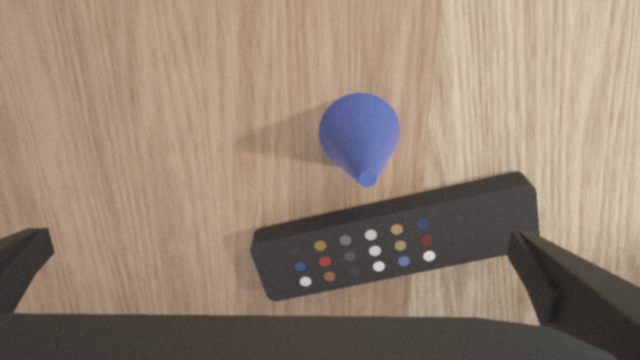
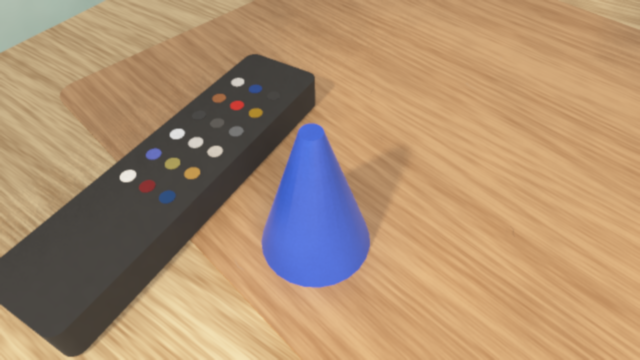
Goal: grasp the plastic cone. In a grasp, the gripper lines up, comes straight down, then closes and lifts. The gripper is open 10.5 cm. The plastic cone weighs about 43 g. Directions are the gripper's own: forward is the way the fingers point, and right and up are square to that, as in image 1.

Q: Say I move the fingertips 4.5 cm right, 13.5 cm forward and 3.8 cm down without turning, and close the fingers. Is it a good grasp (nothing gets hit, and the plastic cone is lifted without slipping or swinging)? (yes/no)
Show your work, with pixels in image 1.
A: Open fingertips: (288, 161) and (496, 162)
Their height above the table: 4.7 cm
Way in: clear.
The fingers overlap it by 1.7 cm from their tips.
Width at the pads: 1.8 cm
Once gripped, the pads press on it about 15° from head-on.
Weight: about 43 g
Center of mass: (361, 144), 0.2 cm horizontally from the middle of where it's gripped
The pads can hold that.
Answer: yes
